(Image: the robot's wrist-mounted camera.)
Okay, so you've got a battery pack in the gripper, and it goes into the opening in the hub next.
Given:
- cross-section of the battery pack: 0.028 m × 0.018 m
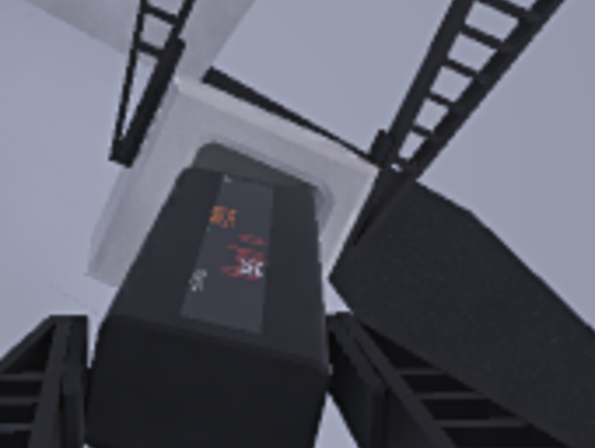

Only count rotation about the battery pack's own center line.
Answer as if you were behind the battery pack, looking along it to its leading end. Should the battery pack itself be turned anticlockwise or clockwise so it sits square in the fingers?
Anticlockwise
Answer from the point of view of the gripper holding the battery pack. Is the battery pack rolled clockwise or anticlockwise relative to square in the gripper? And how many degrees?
Clockwise, 11 deg
